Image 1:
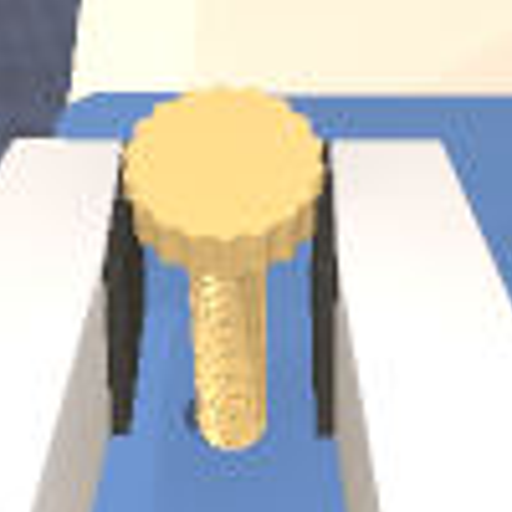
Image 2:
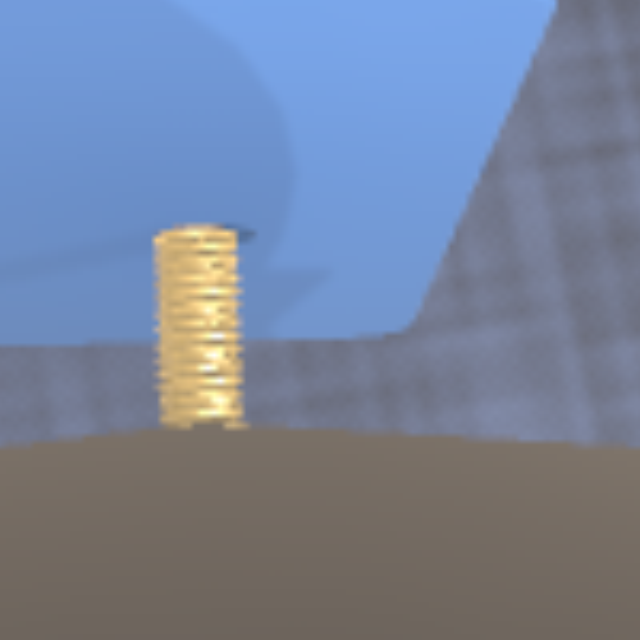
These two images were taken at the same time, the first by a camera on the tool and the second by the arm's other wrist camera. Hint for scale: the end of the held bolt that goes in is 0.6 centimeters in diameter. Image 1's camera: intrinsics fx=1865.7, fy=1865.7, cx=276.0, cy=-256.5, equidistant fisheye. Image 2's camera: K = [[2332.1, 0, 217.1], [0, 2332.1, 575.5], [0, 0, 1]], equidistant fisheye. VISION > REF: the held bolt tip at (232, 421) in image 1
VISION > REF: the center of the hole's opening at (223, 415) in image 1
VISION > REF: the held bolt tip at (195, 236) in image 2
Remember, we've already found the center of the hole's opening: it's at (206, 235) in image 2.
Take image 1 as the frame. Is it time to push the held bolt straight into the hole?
Not yet. Move the held bolt 0.8 mm left and 0.8 mm away from the camera. Then slide it straight in.
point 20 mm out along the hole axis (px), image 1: (220, 280)
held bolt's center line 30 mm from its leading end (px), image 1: (225, 213)
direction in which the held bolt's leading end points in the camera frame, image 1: [0.00, 0.79, 0.62]
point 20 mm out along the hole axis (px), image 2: (213, 518)
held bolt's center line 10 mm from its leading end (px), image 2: (200, 376)
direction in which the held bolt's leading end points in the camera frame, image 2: [-0.03, -0.99, 0.11]
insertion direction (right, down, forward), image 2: [-0.03, -1.00, 0.09]
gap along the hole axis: 0.2 mm
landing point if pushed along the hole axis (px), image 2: (195, 233)
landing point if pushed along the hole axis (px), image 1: (232, 423)
